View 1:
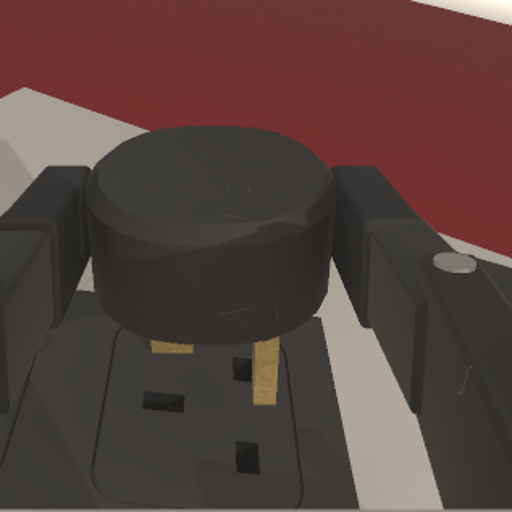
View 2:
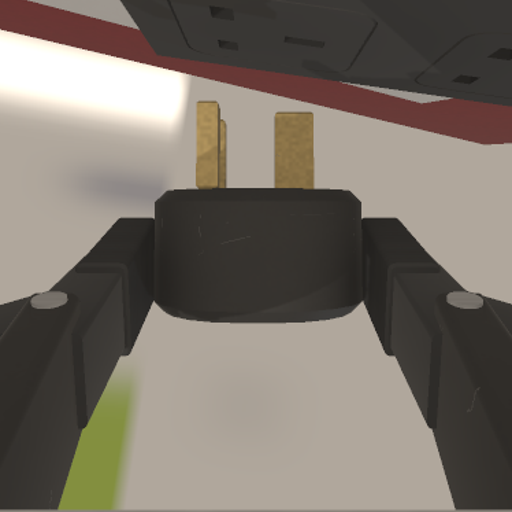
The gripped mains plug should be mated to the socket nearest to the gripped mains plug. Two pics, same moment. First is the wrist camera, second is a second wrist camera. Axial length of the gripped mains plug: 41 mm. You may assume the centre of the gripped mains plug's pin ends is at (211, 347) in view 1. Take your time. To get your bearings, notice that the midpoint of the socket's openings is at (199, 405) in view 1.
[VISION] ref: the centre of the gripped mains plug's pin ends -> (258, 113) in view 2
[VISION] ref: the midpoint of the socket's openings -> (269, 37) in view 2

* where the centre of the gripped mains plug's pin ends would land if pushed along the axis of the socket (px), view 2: (269, 36)
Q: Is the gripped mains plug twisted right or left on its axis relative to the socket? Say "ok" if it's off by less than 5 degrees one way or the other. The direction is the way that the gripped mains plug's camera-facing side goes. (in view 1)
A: ok
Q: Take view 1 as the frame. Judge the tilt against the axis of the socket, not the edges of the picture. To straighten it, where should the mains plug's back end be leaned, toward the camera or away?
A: It should be leaned away from the camera.
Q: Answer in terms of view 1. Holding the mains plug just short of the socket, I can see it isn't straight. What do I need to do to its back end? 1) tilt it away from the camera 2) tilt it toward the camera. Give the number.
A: 1
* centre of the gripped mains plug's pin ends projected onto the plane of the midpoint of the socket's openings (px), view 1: (199, 406)
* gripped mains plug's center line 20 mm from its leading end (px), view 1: (211, 265)
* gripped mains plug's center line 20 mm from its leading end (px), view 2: (258, 208)
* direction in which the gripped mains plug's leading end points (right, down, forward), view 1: [0.00, 0.90, 0.44]
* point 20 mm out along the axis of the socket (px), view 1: (213, 333)
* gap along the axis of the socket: 16 mm
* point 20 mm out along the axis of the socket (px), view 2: (255, 129)
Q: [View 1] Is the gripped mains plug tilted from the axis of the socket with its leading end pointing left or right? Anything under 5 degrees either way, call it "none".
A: right
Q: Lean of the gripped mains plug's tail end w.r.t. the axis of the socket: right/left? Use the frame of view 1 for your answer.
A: left
